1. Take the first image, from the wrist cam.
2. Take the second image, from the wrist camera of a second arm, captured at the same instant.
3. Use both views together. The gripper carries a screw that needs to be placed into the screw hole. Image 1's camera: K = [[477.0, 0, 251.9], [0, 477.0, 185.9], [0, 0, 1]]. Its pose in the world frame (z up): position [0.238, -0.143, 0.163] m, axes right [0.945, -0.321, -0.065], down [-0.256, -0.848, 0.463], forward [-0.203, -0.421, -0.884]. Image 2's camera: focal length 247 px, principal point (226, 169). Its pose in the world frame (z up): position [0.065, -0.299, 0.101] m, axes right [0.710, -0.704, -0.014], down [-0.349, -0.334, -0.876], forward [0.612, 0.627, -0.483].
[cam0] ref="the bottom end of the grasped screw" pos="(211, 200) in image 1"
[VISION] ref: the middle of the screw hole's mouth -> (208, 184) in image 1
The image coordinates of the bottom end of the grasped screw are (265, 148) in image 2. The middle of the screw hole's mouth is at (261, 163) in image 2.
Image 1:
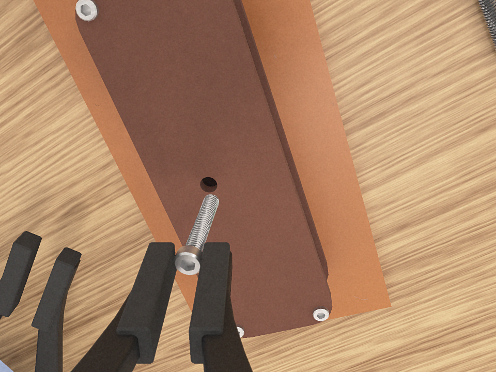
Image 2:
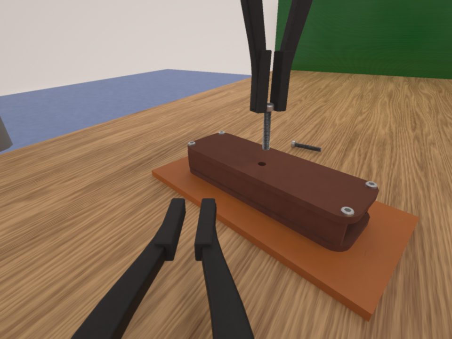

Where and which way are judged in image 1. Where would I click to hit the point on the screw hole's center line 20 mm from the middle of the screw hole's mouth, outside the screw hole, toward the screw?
(199, 215)
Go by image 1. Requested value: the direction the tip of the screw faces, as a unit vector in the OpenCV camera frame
[0.13, -0.51, 0.85]
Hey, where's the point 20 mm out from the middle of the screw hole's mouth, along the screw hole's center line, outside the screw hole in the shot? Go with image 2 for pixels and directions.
(263, 137)
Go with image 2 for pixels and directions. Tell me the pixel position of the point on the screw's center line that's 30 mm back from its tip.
(267, 106)
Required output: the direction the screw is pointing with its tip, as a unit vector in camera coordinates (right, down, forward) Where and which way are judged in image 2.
[0.05, 0.83, 0.55]
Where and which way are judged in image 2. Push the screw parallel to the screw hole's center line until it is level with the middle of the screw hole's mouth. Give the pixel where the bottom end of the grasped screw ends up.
(264, 163)
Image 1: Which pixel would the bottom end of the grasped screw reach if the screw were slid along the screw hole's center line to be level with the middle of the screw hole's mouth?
(216, 184)
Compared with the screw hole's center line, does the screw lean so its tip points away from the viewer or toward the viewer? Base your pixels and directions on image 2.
Away
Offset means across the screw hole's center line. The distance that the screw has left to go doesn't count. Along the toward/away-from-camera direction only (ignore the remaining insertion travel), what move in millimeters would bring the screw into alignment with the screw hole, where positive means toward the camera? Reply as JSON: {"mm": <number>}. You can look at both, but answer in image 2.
{"mm": 1.7}
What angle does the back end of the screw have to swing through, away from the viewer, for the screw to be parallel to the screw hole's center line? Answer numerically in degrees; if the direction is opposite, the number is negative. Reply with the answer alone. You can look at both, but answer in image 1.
-4
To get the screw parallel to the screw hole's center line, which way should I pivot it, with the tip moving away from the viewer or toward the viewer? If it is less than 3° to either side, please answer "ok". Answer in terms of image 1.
Away
